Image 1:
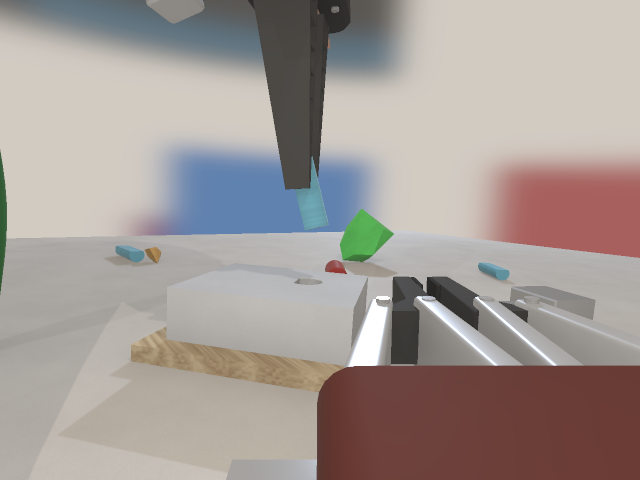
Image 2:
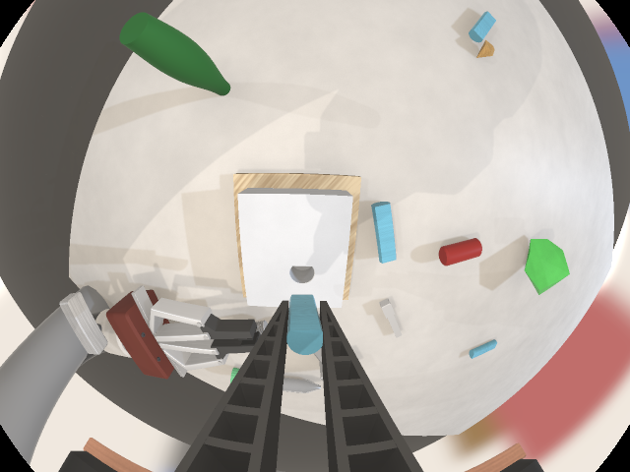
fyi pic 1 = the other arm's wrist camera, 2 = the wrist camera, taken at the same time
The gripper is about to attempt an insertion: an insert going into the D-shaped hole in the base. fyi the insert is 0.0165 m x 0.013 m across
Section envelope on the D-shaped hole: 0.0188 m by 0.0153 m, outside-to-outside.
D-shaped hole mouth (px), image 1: (306, 281)
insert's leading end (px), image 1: (315, 228)
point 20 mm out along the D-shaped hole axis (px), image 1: (308, 247)
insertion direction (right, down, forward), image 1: [-0.06, 0.99, 0.11]
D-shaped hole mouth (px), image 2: (302, 273)
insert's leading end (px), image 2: (302, 301)
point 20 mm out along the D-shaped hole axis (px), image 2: (301, 287)
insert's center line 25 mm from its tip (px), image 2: (303, 315)
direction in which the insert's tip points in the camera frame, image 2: [-0.08, -0.04, 1.00]
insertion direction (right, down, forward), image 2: [-0.04, -0.34, 0.94]
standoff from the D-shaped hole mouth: 31.7 mm
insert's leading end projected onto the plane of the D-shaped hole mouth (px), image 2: (302, 277)
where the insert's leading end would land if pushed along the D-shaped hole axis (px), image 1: (312, 281)
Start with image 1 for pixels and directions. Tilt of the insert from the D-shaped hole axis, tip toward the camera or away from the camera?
toward
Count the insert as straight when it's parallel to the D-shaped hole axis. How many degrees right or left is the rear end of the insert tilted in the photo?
17° left.
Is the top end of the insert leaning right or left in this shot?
Left.
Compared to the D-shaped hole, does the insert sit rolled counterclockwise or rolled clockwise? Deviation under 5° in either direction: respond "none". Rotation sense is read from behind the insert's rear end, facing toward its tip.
none
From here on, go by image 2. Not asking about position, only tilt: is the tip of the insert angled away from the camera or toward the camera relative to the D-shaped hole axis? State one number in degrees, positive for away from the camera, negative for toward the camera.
18
